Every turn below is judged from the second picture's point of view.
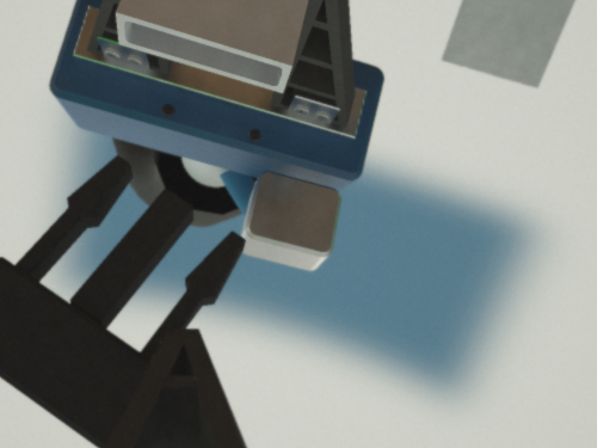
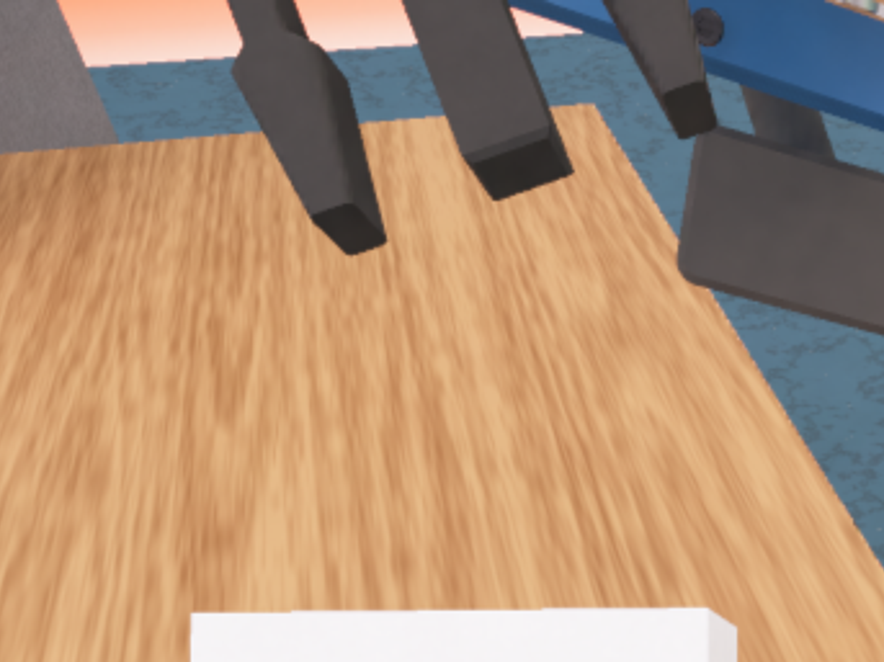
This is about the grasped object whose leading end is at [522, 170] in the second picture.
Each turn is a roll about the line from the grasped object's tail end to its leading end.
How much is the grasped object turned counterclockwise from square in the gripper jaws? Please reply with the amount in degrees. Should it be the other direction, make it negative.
12
